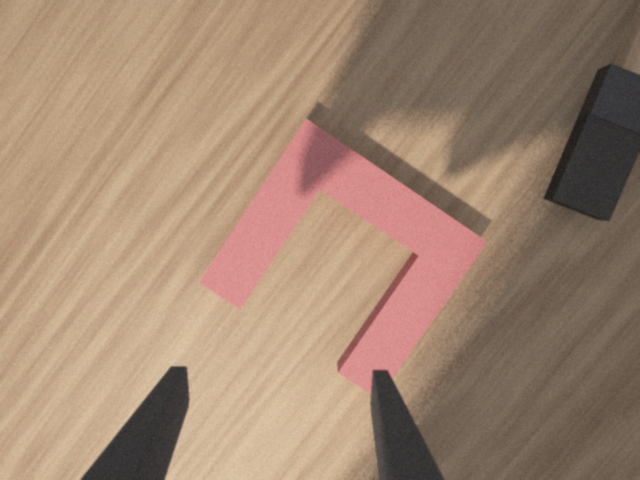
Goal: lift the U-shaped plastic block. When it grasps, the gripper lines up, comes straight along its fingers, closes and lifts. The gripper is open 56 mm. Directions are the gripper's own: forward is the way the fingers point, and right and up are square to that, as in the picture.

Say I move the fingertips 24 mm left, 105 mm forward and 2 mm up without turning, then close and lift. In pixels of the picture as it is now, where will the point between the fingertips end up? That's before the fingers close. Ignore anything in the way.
(246, 251)

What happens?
The fingers miss it, and close on air.

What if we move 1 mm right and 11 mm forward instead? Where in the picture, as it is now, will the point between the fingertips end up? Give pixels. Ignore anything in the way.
(285, 364)

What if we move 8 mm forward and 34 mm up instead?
(281, 273)
